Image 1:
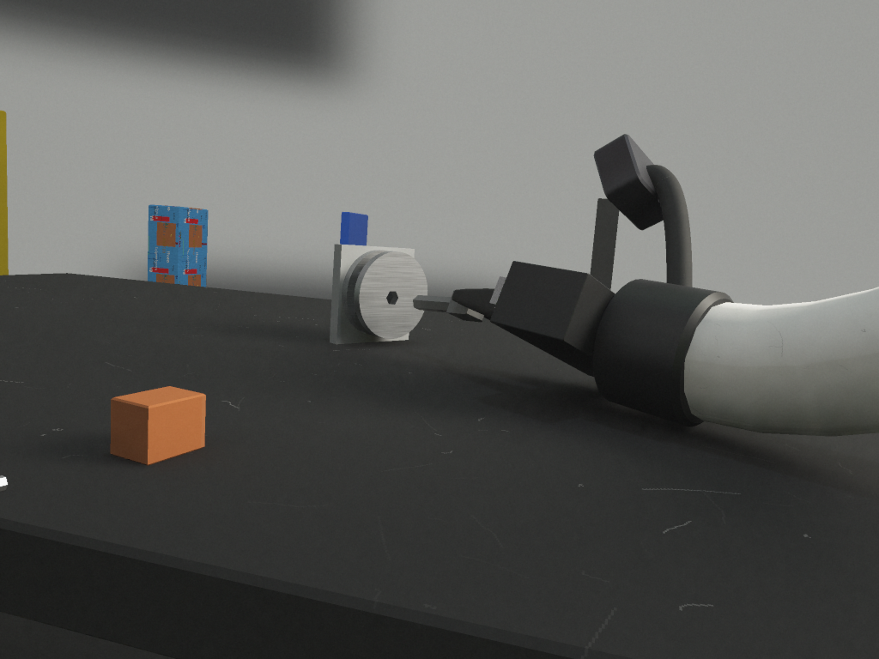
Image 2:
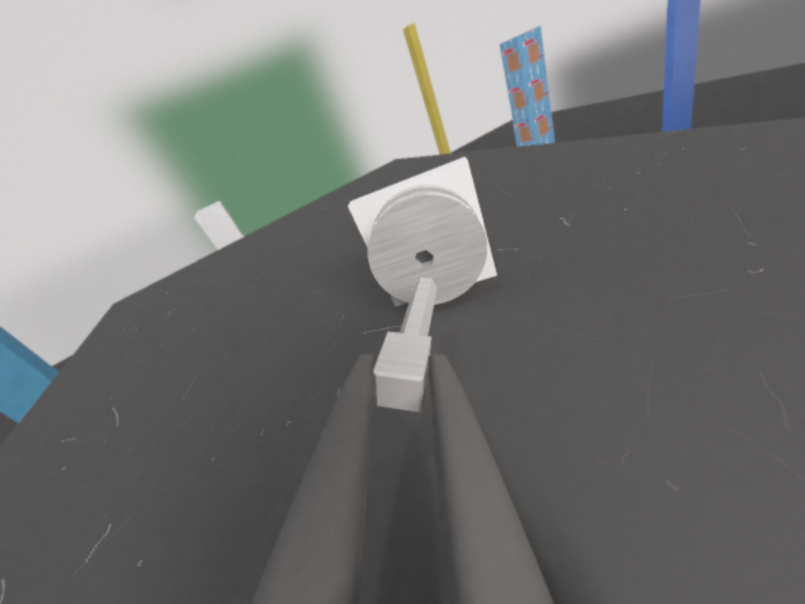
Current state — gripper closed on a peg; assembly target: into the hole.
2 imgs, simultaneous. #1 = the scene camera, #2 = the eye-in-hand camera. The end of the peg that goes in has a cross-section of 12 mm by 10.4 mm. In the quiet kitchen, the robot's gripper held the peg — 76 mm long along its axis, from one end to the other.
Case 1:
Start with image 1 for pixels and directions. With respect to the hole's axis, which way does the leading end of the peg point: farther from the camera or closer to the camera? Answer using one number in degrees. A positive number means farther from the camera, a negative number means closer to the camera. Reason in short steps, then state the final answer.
If it were straight, the peg would be seen about 42° from end-on
It's seen about 33° from end-on
Its back end leans 42 - 33 = 9° closer to the camera, so its leading end points farther from the camera
So: 9
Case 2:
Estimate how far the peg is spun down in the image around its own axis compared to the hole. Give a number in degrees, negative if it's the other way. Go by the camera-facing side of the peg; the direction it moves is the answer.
-21
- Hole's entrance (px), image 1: (392, 297)
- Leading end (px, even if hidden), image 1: (418, 302)
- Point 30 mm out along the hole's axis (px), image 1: (416, 302)
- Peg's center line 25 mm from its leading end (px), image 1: (436, 303)
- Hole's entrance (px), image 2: (424, 259)
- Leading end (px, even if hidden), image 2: (426, 286)
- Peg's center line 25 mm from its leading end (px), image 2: (419, 311)
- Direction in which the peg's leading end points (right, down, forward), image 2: [0.18, -0.52, 0.84]
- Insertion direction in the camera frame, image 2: [0.02, -0.54, 0.84]
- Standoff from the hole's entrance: 33.0 mm
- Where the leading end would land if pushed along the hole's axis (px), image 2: (423, 259)
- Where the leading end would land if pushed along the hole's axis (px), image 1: (392, 297)
